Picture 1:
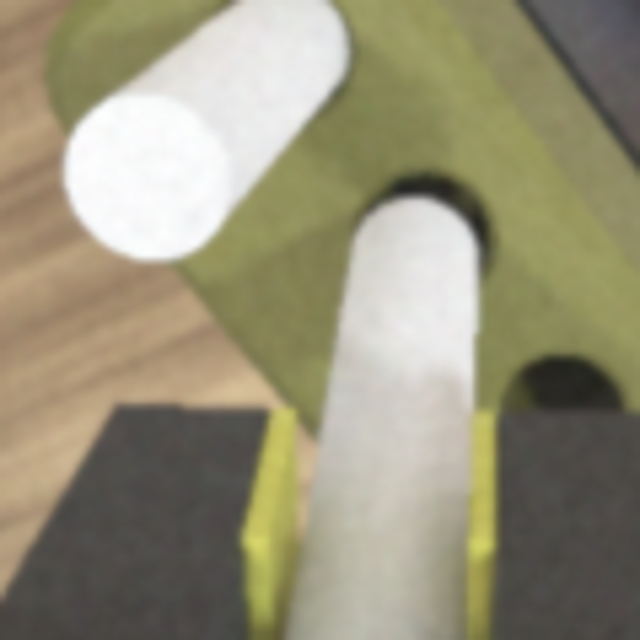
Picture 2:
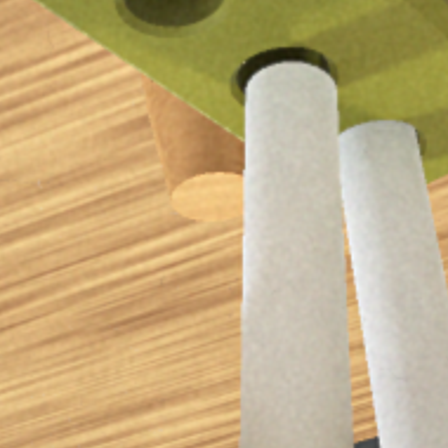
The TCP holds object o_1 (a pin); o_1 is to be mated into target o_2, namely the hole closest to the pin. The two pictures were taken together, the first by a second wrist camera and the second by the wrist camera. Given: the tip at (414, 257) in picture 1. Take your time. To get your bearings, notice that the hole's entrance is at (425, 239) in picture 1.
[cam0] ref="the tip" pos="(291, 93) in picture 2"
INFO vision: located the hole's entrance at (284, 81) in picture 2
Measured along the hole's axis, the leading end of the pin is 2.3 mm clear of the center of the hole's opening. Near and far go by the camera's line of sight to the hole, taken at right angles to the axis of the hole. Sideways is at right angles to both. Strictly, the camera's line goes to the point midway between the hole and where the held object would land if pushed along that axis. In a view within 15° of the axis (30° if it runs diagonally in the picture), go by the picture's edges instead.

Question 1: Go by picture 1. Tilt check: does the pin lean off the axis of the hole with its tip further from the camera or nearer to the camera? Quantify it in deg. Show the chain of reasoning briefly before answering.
Tip at (414, 257)
50 mm back along its center line: (380, 608)
If it were straight, that would be at (286, 531)
The difference has a component of 35.7 px further from the camera
At about 16.9 px/mm, that's 35.7 / 16.9 = 2.1 mm
Its rear end leans asin(2.1 / 50) = 2° that way, so its tip points nearer to the camera
So: Nearer, 2°
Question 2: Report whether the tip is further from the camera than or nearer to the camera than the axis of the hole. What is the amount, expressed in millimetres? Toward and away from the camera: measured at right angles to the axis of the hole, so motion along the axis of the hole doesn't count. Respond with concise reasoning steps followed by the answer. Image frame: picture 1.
Picture 1: tip at (414, 257), hole at (425, 239)
Picture 2: tip at (291, 93), hole at (284, 81)
Let g be the gap along the axis, d the offset away from picture 1's camera, and s the offset to the right in picture 1
s ≈ -0.1 mm
In picture 1 it looks 1.6 mm out along the axis: 0.3 g + 0.95 d = 1.6
In picture 2 it looks 1.3 mm out along the axis: 0.8 g - 0.52 d - 0.3 s = 1.3
Solving: g = 2.2 mm, d = 1.0 mm
So: Further, 1.0 mm
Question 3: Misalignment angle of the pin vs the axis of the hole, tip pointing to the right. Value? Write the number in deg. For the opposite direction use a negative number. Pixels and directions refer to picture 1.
-7
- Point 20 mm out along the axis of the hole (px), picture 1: (386, 321)
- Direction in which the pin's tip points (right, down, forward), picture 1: [0.01, -0.47, 0.88]
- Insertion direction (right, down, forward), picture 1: [0.10, -0.39, 0.92]
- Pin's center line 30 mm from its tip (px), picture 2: (295, 351)
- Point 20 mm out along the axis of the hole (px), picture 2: (305, 248)
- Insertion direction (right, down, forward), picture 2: [-0.09, -0.75, 0.65]
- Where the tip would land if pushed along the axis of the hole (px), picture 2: (289, 76)
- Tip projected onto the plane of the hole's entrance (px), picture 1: (418, 249)
